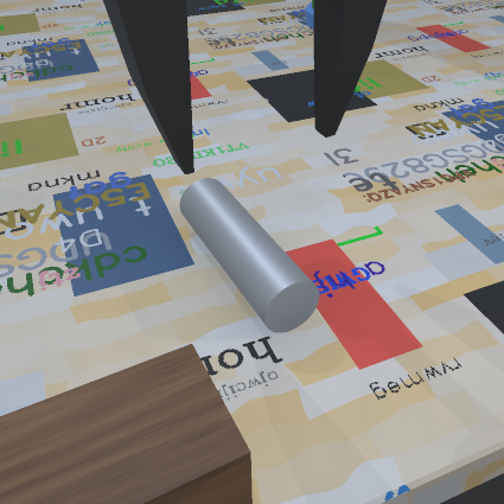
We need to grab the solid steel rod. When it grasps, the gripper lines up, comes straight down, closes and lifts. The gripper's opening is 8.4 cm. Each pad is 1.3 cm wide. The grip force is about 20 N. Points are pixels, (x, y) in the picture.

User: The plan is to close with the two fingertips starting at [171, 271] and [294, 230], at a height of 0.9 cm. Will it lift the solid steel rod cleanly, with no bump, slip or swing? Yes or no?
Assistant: Yes
